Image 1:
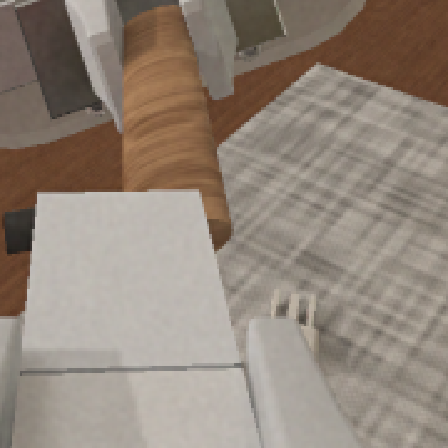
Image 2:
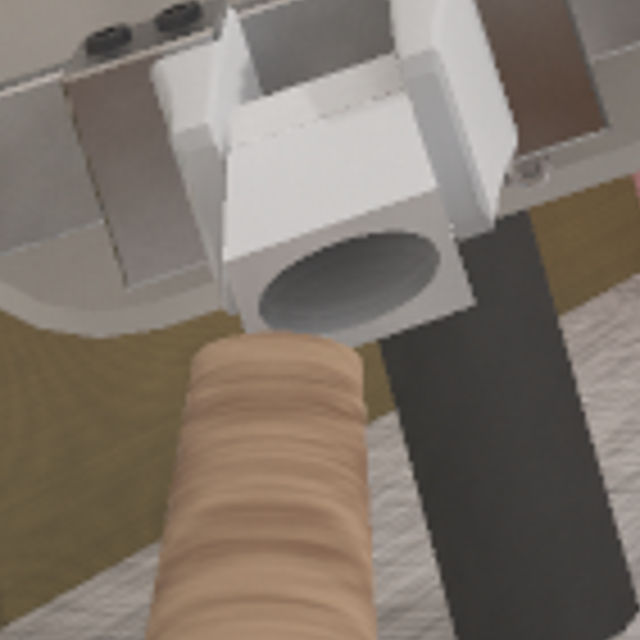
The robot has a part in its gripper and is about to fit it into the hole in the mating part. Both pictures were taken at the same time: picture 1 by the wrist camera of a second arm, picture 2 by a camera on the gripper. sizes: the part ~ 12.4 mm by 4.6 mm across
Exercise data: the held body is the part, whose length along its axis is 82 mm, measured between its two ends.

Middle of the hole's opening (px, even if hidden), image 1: [118, 235]
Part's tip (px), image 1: [178, 246]
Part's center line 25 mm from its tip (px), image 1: [168, 149]
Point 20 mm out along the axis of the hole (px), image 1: [113, 156]
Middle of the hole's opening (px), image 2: [349, 283]
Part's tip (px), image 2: [277, 363]
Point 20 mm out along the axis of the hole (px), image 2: [365, 392]
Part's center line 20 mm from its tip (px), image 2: [269, 490]
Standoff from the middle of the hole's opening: 2.9 mm
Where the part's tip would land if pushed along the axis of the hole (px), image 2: [276, 348]
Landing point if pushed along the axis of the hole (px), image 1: [181, 260]

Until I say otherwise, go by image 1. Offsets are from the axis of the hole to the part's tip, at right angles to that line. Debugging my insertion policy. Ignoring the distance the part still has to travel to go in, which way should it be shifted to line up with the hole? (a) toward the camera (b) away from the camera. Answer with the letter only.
a

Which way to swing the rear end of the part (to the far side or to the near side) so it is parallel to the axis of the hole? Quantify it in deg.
0 degrees

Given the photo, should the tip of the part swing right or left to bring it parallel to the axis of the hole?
Right

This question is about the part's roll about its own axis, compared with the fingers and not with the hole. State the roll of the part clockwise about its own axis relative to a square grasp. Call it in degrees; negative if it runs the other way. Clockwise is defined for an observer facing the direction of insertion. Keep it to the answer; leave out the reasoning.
0

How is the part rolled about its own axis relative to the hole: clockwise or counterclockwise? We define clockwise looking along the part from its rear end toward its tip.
Clockwise

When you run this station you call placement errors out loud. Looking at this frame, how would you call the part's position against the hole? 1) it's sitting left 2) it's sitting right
2

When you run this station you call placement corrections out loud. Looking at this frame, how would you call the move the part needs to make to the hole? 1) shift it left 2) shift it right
1
